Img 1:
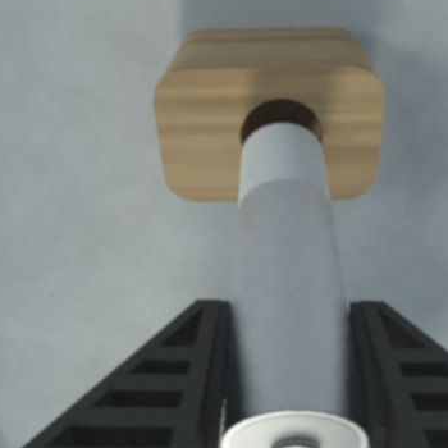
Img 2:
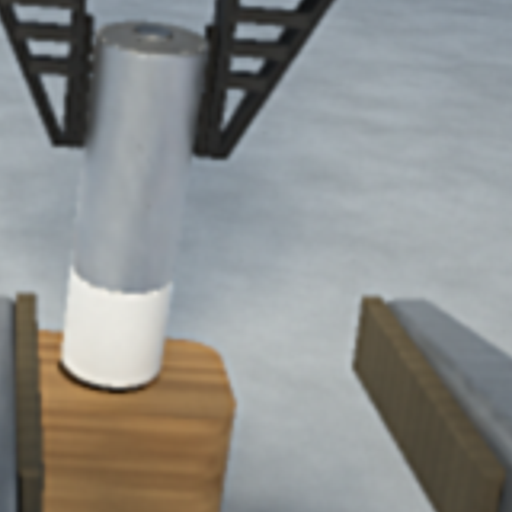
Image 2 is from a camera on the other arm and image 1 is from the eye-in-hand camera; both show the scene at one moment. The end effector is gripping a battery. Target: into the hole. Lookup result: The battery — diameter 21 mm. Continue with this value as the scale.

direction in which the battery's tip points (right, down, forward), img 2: [-0.09, 0.86, 0.51]

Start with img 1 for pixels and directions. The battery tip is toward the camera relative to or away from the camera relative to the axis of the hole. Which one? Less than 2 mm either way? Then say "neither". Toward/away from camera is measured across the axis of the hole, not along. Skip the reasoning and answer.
away

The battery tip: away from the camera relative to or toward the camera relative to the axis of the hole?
away

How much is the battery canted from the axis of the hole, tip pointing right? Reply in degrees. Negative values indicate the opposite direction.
0

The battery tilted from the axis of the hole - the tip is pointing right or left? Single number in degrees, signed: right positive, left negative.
0
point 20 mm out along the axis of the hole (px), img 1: [282, 177]
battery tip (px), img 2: [111, 360]
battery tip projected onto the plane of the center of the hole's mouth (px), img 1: [281, 149]
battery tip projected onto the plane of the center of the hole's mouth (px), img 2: [109, 377]
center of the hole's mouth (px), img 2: [108, 369]
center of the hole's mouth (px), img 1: [281, 137]
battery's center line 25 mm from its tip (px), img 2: [124, 255]
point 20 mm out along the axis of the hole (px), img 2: [117, 284]
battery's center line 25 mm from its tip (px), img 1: [285, 224]
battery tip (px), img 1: [282, 156]
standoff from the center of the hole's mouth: 4 mm

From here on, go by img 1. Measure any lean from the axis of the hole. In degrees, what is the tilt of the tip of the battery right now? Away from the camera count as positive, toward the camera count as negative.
-7°

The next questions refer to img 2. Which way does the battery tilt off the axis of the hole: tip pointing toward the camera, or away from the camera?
away
